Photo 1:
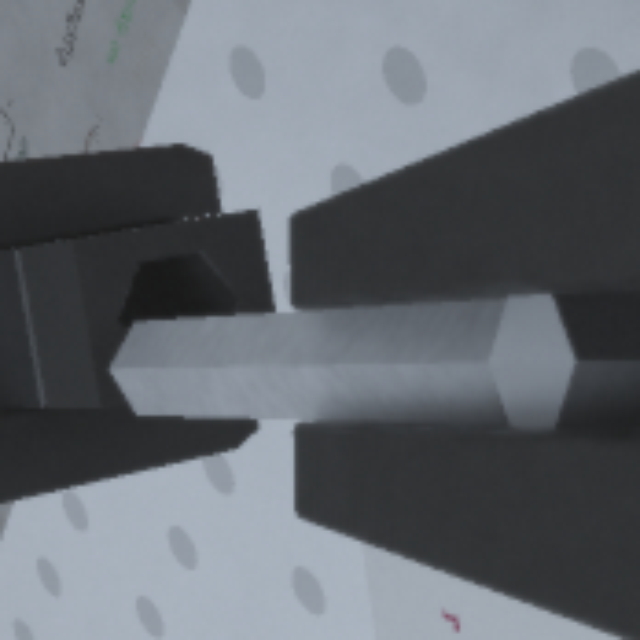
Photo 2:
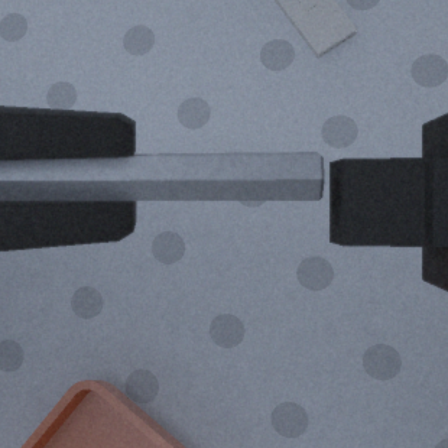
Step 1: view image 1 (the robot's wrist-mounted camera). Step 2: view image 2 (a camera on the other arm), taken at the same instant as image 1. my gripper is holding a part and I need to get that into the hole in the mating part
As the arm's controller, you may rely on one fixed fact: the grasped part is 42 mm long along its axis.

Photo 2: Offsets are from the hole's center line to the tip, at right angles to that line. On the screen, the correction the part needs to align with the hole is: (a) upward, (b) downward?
(b) downward

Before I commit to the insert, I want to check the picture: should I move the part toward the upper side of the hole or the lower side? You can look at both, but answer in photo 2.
Move it toward the lower side in the picture.

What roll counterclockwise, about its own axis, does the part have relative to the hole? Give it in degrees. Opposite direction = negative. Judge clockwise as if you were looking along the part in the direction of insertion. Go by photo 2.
-9

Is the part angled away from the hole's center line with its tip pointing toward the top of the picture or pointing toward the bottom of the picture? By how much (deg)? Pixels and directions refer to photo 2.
0 deg

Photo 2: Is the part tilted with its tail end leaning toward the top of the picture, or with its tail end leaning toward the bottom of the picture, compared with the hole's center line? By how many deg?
0 deg

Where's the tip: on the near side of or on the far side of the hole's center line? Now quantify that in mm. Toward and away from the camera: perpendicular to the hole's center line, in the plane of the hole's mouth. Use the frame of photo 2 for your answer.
2.3 mm to the near side

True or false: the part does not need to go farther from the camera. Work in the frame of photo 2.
False
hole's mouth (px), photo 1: x=179, y=308
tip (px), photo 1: x=160, y=368
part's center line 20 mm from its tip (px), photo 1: x=347, y=364
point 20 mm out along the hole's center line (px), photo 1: x=367, y=295
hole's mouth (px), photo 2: x=336, y=202
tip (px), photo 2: x=321, y=175
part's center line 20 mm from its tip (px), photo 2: x=133, y=177
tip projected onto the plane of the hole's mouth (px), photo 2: x=339, y=175
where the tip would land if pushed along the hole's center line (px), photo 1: x=145, y=368

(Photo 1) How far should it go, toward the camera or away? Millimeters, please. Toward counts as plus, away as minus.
-2.0 mm
